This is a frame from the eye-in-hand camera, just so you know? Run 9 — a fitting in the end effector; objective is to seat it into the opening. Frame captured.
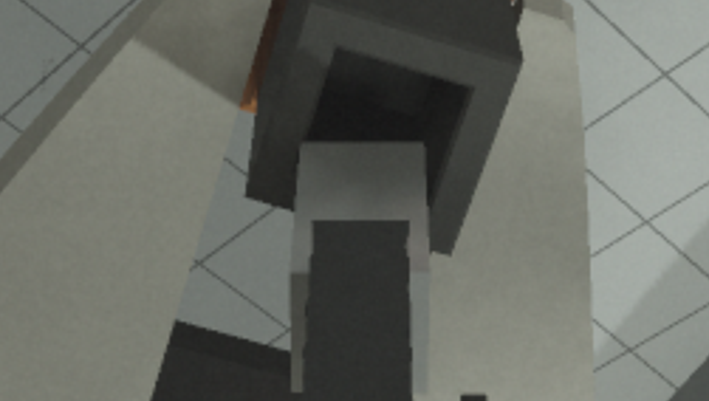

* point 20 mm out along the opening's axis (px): (384, 246)
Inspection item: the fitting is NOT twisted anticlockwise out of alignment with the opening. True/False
False
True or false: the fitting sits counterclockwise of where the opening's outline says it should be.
True.
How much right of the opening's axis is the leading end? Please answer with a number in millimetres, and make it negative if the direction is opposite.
-1.5
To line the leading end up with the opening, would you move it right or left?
right
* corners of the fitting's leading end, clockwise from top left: (315, 143), (409, 144), (408, 228), (316, 228)
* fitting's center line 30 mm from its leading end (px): (358, 392)
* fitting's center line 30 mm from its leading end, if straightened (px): (362, 379)
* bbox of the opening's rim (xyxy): [295, 48, 469, 212]
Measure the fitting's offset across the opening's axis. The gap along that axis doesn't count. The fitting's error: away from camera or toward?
Away from the camera.
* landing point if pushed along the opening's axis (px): (362, 185)
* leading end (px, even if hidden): (362, 186)
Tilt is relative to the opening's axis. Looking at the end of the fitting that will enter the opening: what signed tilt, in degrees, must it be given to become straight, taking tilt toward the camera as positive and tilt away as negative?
-1.7°
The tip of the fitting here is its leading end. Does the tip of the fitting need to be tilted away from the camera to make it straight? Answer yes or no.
yes
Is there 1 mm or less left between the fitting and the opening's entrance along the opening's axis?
yes
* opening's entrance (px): (381, 132)
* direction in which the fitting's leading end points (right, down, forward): [0.01, -0.53, 0.85]
